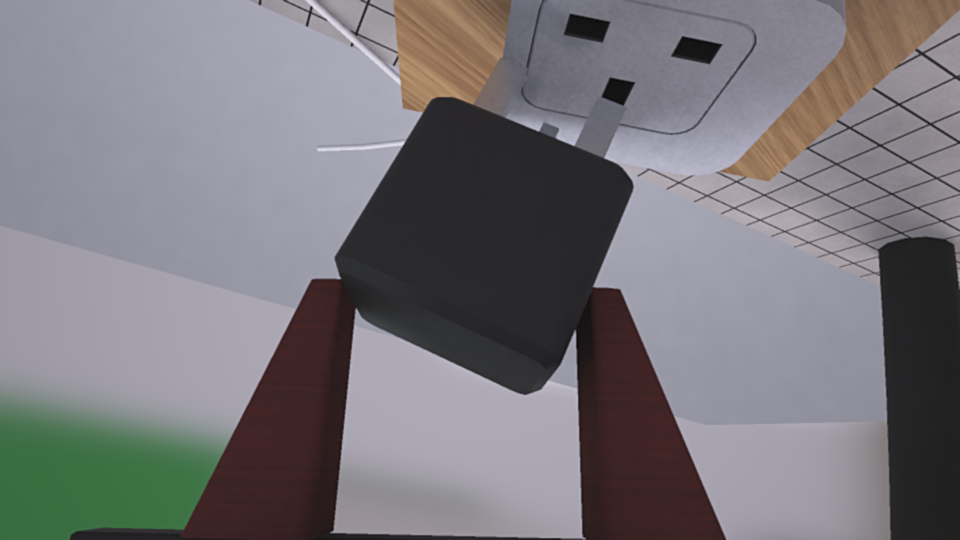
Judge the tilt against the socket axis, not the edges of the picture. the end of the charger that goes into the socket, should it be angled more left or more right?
left
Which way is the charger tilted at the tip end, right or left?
Right
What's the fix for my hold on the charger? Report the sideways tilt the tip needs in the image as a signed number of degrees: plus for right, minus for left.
-14.3°
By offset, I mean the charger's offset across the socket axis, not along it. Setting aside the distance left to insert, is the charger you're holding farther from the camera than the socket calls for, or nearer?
Farther
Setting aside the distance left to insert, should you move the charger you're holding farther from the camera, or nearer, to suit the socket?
Nearer
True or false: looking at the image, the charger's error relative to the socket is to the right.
False
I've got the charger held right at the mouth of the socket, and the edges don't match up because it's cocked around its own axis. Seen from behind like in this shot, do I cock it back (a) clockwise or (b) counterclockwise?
a
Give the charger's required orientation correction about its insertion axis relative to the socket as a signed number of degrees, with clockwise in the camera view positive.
2.3°
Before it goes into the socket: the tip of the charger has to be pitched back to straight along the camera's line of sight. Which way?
Toward the lens
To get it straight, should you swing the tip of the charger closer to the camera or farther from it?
closer
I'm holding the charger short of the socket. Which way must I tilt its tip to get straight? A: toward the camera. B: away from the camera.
A
